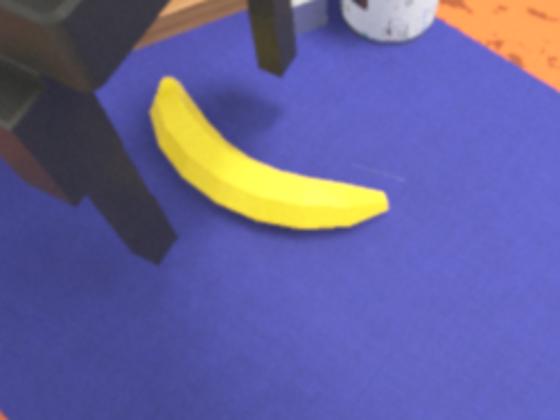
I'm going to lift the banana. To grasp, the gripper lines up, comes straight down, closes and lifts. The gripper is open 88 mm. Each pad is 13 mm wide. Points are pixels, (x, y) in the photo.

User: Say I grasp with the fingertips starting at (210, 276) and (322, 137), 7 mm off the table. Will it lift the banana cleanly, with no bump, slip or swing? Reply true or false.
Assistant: true
